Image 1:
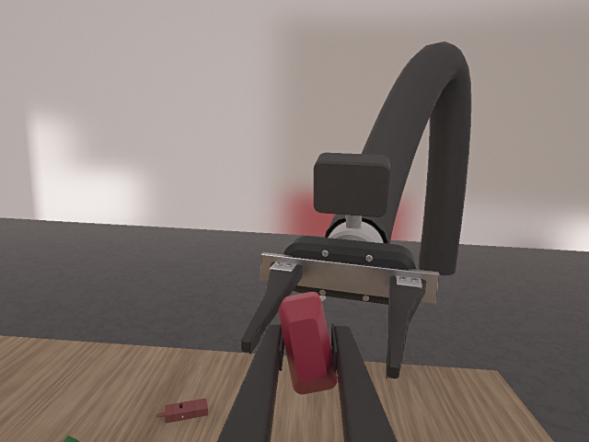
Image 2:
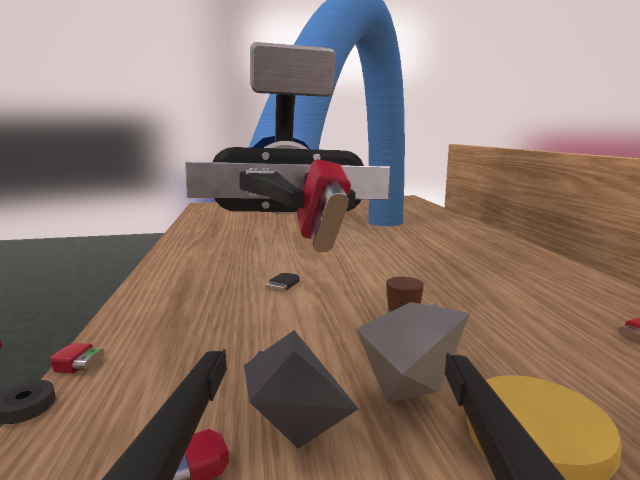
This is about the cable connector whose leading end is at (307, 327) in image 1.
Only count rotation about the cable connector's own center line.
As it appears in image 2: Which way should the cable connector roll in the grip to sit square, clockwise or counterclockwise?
Counterclockwise
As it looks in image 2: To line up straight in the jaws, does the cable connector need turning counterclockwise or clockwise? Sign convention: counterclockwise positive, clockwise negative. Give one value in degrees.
12
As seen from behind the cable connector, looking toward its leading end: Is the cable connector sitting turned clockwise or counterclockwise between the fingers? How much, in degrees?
Counterclockwise, 12°
